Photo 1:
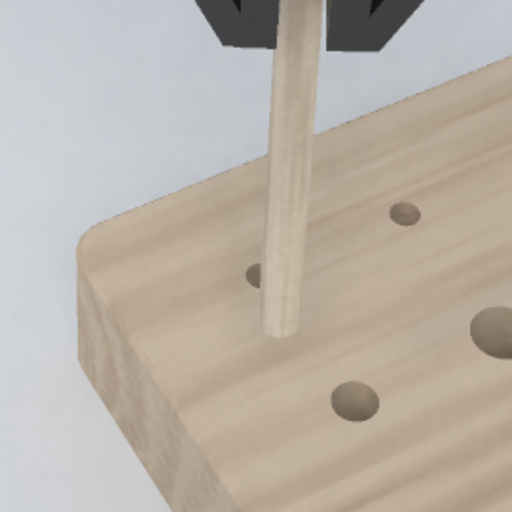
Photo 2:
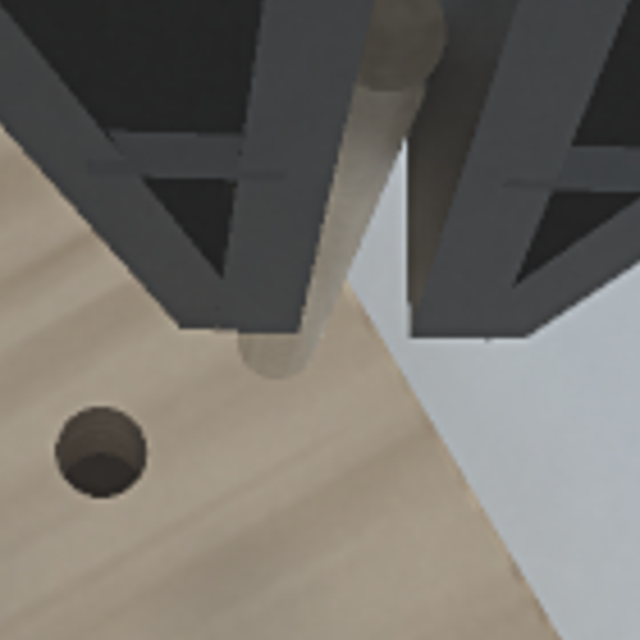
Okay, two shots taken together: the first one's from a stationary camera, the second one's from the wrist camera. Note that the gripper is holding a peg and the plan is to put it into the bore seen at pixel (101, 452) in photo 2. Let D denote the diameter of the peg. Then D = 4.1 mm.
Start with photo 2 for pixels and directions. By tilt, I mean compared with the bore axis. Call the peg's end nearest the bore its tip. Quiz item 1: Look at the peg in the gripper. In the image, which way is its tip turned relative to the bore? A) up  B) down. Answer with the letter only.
A

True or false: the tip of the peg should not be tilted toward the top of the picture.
True

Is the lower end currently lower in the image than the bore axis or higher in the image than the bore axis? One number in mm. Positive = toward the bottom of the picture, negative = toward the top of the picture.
-3

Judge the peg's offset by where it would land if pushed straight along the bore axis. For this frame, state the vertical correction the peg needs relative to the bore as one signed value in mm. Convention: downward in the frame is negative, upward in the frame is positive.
-3 mm

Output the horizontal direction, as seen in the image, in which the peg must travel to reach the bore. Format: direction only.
left

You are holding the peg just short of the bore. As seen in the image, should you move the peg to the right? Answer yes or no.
No
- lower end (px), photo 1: (278, 322)
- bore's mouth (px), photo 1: (354, 401)
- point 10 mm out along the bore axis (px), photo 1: (362, 342)
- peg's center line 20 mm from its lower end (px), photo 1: (288, 180)
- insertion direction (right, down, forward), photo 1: [-0.02, 0.74, 0.67]
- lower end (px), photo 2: (276, 339)
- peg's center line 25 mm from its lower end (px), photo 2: (312, 238)
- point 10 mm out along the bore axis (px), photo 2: (101, 418)
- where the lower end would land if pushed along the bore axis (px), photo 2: (261, 402)
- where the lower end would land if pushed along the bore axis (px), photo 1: (270, 421)

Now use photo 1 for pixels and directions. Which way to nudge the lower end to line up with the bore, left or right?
right

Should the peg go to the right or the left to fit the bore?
It should go to the right.
